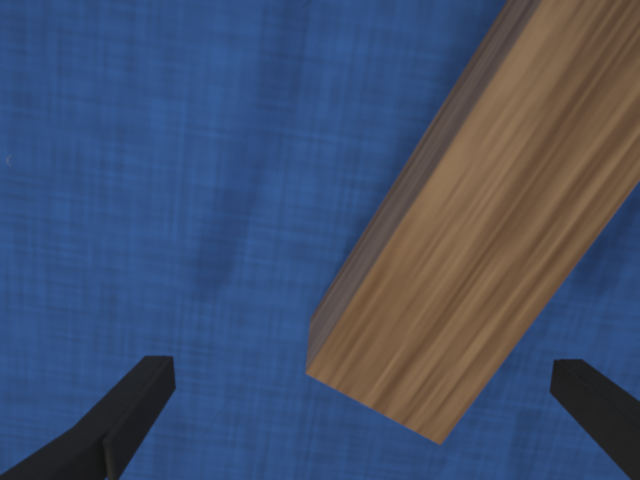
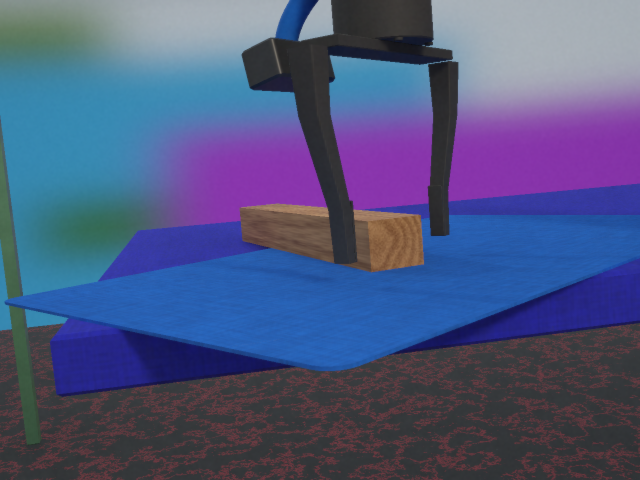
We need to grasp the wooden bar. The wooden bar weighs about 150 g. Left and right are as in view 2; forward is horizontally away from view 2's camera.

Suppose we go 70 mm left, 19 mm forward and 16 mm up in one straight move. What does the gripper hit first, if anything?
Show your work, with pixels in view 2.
Path of the gripper's tip: (397, 247) to (276, 227)
Height above the table: 12 mm to 28 mm
After 30 mm, a finger hits the wooden bar at (383, 211).
Answer: The wooden bar
